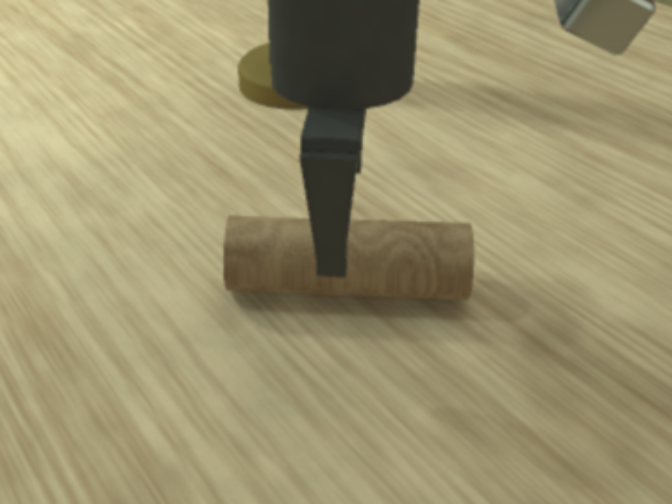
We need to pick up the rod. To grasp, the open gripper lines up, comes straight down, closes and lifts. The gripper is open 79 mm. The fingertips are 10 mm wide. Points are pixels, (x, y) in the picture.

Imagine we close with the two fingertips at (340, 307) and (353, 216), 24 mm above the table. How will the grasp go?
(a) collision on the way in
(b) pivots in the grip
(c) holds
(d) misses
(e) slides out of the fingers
c
